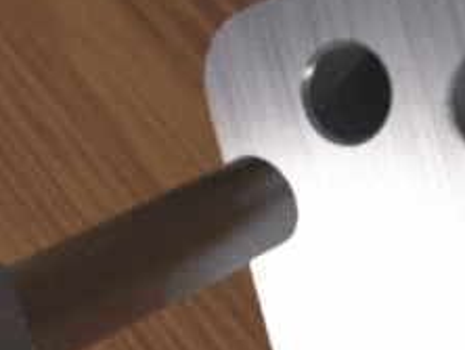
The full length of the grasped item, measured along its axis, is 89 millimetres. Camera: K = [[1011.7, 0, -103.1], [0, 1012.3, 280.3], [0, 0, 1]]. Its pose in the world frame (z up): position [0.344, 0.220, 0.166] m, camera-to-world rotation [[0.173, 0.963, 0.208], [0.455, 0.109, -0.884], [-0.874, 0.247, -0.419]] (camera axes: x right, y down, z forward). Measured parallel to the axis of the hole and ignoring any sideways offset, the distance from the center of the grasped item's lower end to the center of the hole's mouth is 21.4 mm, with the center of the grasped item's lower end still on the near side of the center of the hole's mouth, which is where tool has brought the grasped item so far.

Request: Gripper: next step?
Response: Tilt the grasped item's tail end 8 degrees up in the image and 2 degrees toward the camera, pivoting on its tip. Move the grasped item 0.0118 m up in the image. Then slide it straight in.

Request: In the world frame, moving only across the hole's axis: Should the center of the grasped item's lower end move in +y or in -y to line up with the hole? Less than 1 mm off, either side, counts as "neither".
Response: -y

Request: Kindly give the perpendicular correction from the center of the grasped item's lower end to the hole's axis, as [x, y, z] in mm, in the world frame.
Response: [-11.5, -2.6, 0.0]

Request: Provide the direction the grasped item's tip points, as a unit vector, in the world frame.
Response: [-0.15, 0.01, -0.99]

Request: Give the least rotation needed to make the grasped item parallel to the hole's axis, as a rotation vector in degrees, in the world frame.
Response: [-1, -8, 0]

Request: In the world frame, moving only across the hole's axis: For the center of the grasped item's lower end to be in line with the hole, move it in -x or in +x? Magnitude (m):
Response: -x, 0.0115 m

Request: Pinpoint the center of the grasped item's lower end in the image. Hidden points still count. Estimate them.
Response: (263, 199)

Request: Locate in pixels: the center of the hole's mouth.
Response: (344, 93)

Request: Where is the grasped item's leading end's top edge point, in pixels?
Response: (247, 159)

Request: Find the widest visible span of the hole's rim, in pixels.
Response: 97 px

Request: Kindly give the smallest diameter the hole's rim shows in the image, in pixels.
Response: 82 px

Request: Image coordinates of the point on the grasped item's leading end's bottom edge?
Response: (278, 239)

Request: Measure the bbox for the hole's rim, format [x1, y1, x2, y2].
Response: [305, 44, 387, 141]

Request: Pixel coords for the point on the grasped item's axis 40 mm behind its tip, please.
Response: (40, 310)

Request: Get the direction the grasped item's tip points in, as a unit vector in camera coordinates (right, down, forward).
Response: [0.84, -0.38, 0.37]

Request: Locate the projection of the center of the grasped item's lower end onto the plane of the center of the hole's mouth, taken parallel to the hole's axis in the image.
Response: (365, 169)

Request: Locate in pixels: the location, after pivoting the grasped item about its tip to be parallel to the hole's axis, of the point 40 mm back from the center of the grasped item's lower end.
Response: (32, 267)
